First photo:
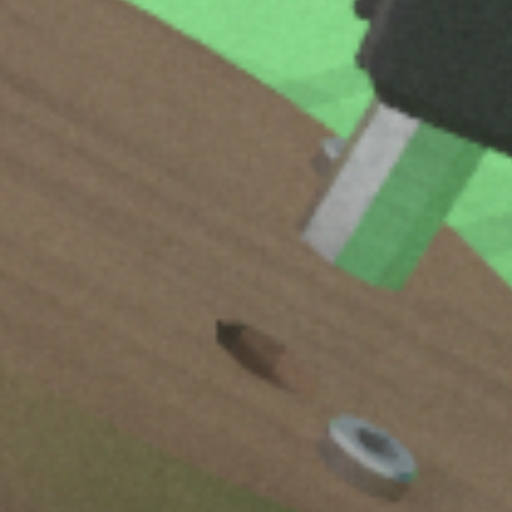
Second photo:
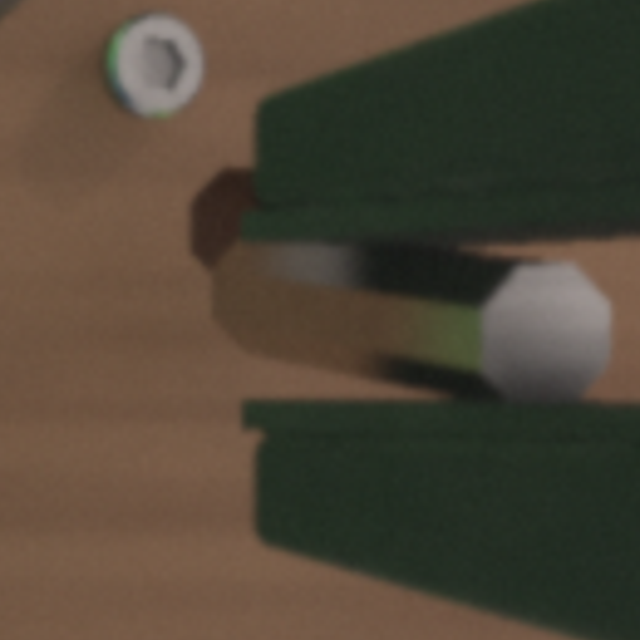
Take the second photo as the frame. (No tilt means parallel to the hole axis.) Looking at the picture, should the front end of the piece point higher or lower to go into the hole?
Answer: lower
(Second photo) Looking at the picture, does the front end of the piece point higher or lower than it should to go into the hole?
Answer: higher
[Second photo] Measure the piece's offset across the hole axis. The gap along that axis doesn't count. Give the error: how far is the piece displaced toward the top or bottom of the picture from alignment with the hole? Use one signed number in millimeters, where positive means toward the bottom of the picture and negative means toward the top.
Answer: +3.8 mm
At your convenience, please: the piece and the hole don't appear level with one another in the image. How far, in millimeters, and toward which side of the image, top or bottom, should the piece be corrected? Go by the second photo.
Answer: Toward the top, 3.8 mm
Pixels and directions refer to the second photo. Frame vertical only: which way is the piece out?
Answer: Toward the bottom
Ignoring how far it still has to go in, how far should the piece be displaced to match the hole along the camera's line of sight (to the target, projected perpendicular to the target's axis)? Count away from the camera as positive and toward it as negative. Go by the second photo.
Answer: +2.0 mm
